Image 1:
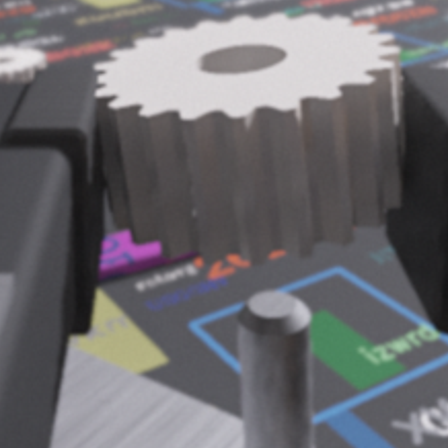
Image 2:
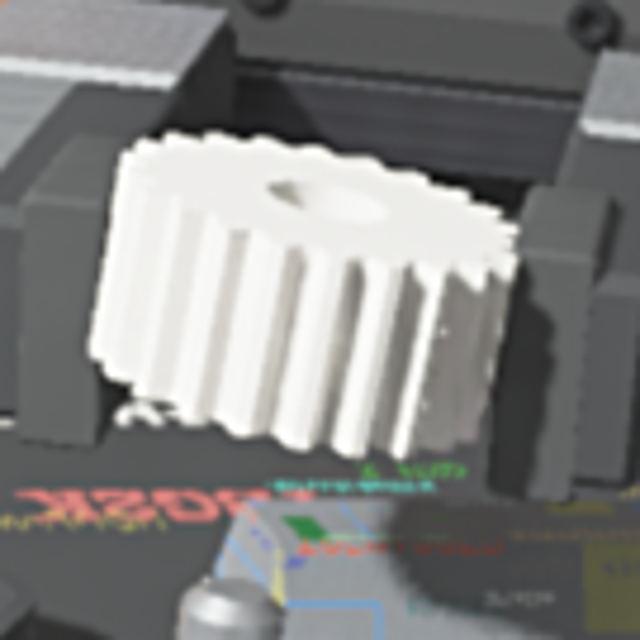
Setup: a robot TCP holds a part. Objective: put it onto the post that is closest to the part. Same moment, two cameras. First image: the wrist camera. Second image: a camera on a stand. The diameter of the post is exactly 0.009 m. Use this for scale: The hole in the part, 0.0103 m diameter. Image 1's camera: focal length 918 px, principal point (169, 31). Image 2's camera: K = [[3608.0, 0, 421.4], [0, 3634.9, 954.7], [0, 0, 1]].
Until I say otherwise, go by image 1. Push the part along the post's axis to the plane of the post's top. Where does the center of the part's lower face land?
(261, 322)
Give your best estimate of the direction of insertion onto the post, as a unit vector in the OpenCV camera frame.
[0.07, 0.96, 0.26]
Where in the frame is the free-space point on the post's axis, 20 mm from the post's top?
(266, 153)
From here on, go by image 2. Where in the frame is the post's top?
(236, 589)
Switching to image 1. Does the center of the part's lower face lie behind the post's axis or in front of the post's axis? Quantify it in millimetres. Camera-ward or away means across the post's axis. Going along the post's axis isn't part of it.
in front, 4.1 mm
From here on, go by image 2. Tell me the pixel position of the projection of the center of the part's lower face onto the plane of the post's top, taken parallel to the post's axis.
(263, 577)
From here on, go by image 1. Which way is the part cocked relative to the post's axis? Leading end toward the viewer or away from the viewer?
away
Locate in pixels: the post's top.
(272, 303)
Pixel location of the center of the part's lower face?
(255, 187)
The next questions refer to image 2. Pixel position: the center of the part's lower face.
(289, 381)
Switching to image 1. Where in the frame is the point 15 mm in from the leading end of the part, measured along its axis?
(241, 63)
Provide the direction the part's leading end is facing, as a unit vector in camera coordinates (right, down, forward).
[0.13, 0.95, 0.27]
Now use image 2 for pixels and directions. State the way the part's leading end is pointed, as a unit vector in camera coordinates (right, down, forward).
[-0.21, 0.88, 0.43]
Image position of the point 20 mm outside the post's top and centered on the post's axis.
(264, 363)
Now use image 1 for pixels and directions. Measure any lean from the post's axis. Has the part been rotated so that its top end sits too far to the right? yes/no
no
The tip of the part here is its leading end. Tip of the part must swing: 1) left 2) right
1
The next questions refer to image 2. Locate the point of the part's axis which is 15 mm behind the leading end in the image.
(324, 207)
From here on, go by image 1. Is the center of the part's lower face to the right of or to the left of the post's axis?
left
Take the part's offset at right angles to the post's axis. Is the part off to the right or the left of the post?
It's off to the left.
